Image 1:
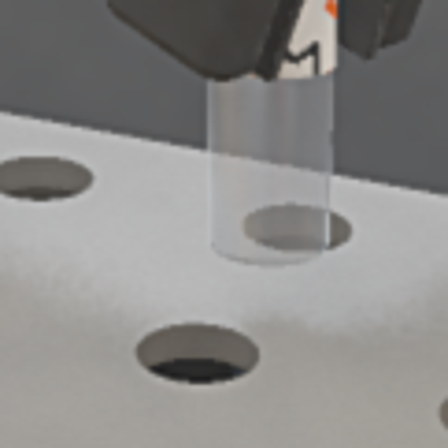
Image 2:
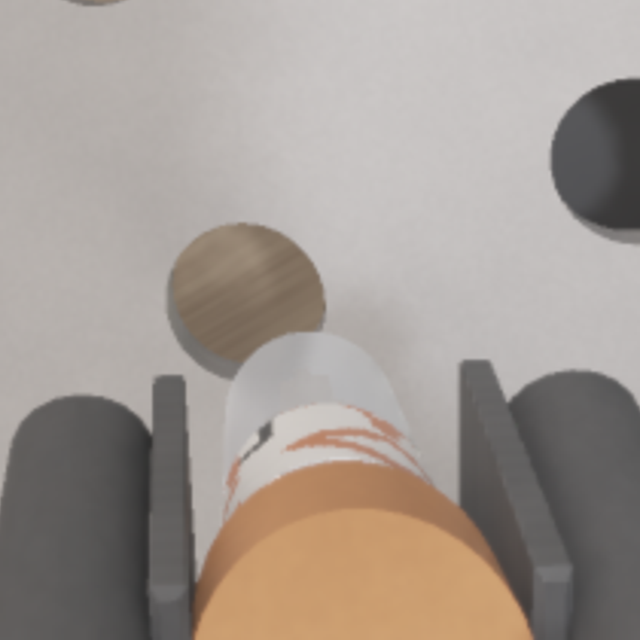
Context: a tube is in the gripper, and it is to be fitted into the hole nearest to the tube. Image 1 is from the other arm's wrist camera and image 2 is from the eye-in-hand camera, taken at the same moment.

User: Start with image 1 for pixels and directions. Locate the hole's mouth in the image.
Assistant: (197, 353)

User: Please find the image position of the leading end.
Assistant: (268, 249)

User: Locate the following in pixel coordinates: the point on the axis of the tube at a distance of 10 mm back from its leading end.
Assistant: (270, 167)

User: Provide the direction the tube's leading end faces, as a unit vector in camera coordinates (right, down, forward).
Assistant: [-0.03, 0.91, 0.42]

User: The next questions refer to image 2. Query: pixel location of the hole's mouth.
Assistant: (244, 302)

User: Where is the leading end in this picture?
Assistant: (310, 416)

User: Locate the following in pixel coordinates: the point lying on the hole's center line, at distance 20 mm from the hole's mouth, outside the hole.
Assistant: (222, 385)

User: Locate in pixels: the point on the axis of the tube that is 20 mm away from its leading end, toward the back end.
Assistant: (327, 504)

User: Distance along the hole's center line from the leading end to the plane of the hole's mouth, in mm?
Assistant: 13 mm

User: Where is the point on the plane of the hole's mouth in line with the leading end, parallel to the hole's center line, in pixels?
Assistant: (316, 357)

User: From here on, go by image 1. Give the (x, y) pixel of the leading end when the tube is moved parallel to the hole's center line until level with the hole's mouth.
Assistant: (264, 348)

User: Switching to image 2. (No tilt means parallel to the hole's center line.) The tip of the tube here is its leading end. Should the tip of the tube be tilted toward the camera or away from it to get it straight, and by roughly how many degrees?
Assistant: Toward the camera, 8°

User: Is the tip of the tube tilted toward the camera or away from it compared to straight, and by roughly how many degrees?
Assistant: Away from the camera, 8°

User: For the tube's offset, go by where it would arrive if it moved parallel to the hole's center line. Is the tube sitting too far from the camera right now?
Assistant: Yes

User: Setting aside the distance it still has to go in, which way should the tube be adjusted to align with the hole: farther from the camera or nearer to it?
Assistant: Nearer

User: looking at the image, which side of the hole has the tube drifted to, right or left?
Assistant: right

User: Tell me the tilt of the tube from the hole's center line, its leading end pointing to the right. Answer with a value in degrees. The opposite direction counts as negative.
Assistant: -4
